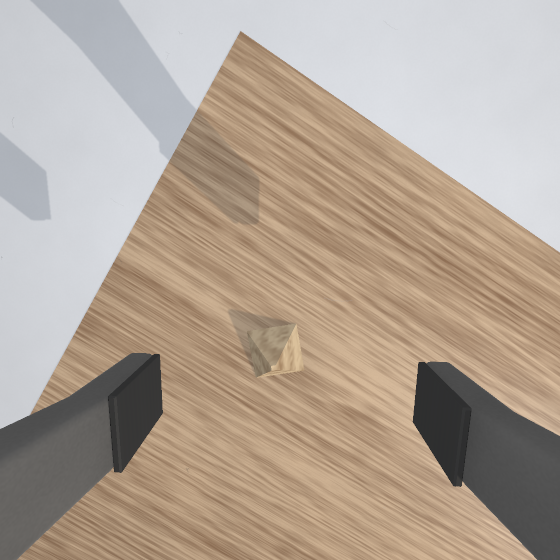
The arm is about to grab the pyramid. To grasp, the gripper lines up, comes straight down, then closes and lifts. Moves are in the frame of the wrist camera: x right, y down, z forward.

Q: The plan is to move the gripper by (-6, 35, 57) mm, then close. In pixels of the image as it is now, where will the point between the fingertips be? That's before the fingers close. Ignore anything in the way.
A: (274, 415)

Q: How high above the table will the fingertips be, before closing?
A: 13 mm

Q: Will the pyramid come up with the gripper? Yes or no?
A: No

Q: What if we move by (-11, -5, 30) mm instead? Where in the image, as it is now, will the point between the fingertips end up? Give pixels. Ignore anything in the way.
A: (260, 355)

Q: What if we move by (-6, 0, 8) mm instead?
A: (270, 379)

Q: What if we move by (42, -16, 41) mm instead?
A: (370, 327)

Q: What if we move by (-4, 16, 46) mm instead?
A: (276, 387)

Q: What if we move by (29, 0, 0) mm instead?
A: (368, 387)

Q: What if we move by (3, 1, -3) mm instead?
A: (295, 393)

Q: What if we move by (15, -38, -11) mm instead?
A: (332, 283)
